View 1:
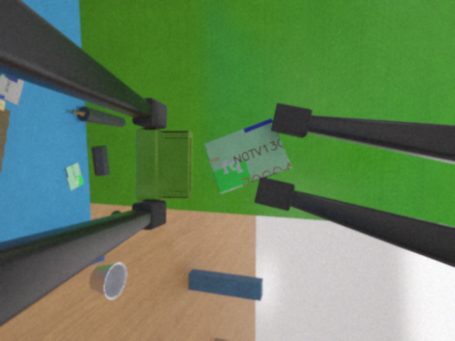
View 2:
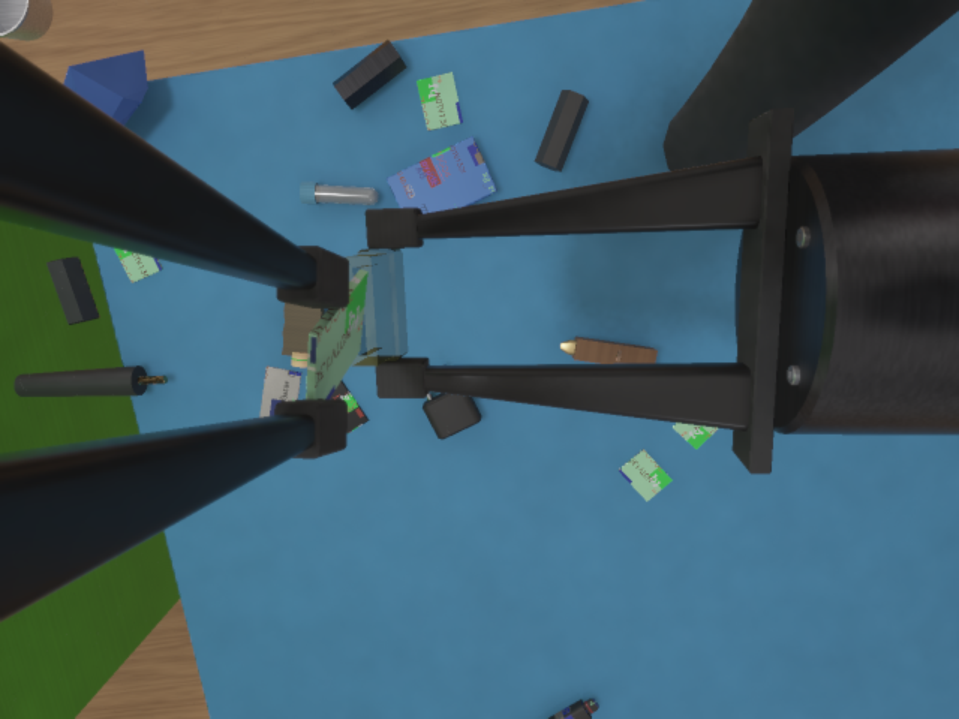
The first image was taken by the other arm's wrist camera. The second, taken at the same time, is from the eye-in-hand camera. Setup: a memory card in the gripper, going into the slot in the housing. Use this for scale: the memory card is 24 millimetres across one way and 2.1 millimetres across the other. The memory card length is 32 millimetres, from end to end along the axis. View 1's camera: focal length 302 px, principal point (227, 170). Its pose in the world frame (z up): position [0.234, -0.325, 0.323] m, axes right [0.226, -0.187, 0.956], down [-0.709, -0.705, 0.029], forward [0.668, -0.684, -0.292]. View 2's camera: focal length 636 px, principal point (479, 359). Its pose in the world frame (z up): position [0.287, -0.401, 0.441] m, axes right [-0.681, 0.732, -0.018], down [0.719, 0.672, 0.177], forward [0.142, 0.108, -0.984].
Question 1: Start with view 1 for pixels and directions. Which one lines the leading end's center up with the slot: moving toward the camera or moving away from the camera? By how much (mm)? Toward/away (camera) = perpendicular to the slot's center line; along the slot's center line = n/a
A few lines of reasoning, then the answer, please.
View 1: leading end at (212, 168), slot at (190, 164)
View 2: leading end at (360, 311), slot at (359, 312)
Let g be the gap along the axis, d the offset away from view 1's camera, and s the offset downward in view 1
s ≈ 1.7 mm
In view 1 it looks 9.7 mm out along the axis: 0.97 g + 0.24 d = 9.7
In view 2 it looks -0.2 mm out along the axis: 0.39 g + 0.88 d - 0.27 s = -0.2
Solving: g = 11.1 mm, d = -4.6 mm
=> Away, 4.6 mm
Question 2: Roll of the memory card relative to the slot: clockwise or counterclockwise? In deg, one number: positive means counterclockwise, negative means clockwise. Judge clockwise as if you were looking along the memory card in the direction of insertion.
-17
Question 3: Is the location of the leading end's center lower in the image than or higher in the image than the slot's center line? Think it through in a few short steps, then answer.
Leading end at (212, 168), slot at (190, 164)
Gap along the axis ≈ 11.1 mm
Pushed straight in, it lands at (187, 168)
Its miss has a component of 3.8 px down in the image
Scale that way ≈ 2.21 px/mm
Offset = 3.8 / 2.21 = 1.7 mm
=> Lower
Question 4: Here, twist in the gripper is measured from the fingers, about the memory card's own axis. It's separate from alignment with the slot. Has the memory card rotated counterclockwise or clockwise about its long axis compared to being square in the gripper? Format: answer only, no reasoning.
Clockwise
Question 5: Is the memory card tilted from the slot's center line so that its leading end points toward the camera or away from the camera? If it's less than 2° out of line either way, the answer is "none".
none
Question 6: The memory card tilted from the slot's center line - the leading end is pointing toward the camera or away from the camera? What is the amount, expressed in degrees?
Toward, 1°
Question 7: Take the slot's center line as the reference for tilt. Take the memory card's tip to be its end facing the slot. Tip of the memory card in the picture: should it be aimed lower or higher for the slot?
higher
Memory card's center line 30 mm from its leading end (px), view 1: (276, 144)
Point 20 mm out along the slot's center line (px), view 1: (233, 164)
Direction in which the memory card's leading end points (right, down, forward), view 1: [-0.93, 0.35, 0.10]
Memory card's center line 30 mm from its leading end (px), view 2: (314, 376)
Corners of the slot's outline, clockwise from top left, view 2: (352, 267), (361, 267), (367, 356), (358, 356)
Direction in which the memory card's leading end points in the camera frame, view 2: [0.18, -0.54, 0.82]
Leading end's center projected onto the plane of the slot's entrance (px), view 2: (375, 305)
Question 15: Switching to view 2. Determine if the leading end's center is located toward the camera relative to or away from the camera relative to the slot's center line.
Toward
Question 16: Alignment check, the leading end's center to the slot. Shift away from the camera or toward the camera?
Away
